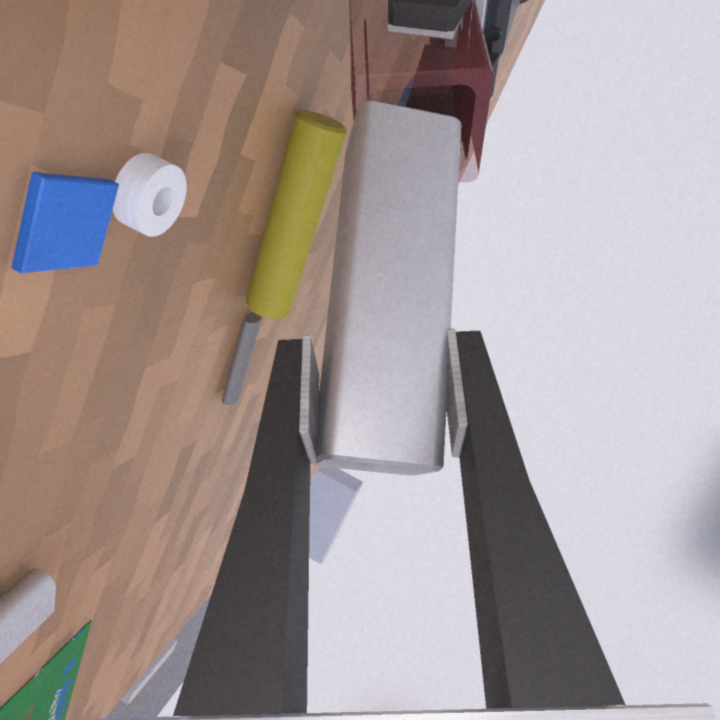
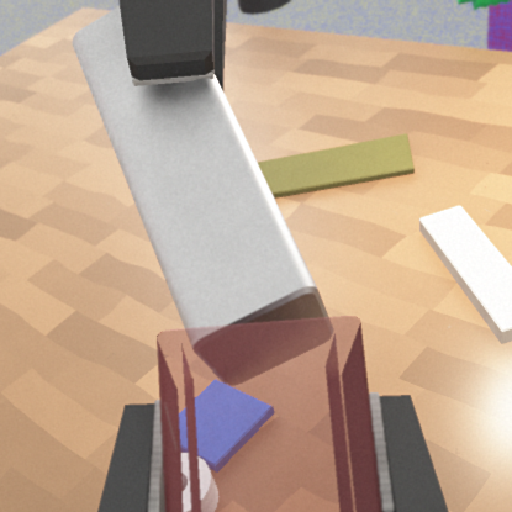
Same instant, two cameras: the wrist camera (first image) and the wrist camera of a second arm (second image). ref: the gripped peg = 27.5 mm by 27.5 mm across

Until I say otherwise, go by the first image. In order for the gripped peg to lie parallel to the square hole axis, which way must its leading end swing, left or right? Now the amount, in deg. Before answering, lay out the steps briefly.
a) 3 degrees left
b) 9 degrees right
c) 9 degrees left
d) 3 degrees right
Leading end at (400,138)
50 mm back along its center line: (386,310)
If it were straight, that would be at (413,279)
The difference has a component of 32.4 px left
At about 4.17 px/mm, that's 32.4 / 4.17 = 7.8 mm
Its tail end leans asin(7.8 / 50) = 9° that way, so its leading end points right
So: c

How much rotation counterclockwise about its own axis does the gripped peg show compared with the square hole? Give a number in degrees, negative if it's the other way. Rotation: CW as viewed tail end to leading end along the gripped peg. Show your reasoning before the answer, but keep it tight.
Across its leading end, its midline runs from (354,130) to (445,147)
Matched to the square hole, that would run from (354,137) to (447,140)
So it's rolled about 14° clockwise
So: -14

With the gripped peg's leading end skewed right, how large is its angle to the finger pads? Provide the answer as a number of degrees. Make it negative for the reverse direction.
7

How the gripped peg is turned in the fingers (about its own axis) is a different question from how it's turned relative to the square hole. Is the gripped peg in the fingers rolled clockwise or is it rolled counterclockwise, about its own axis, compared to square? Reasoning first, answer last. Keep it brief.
Across its leading end, its midline runs from (354,130) to (445,147)
Square in the fingers, that would run from (353,136) to (447,141)
So it's rolled about 13° clockwise
So: clockwise

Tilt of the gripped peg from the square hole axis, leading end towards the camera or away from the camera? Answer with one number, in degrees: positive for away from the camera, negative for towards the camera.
-16

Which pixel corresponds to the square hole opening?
(419,134)

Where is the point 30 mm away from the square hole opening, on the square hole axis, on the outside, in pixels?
(428,210)

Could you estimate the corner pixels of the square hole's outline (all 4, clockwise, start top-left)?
(366,90), (477,83), (466,172), (370,178)

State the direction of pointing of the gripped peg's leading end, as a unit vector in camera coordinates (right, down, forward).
[0.09, -0.96, 0.25]

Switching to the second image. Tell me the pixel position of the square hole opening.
(258,356)

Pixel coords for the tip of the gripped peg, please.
(268,343)

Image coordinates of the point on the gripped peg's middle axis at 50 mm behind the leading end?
(190,166)

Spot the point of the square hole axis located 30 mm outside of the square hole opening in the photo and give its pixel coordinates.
(247,221)

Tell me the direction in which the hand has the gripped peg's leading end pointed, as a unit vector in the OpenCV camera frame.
[0.35, 0.88, -0.33]

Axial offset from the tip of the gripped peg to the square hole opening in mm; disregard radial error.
4.7 mm

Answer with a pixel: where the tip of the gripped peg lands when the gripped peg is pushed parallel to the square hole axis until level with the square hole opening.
(270,364)

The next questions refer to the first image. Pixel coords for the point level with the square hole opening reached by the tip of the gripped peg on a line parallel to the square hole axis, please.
(399,128)

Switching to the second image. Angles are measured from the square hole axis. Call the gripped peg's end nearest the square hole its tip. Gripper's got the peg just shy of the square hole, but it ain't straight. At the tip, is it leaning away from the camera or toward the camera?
Toward

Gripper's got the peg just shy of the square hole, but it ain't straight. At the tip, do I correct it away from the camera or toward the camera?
Away

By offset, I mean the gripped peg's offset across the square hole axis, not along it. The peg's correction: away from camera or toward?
Toward the camera.

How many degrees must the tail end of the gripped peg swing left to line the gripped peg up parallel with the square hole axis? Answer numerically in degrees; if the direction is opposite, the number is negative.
-17

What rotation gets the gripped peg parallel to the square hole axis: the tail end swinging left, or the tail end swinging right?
right
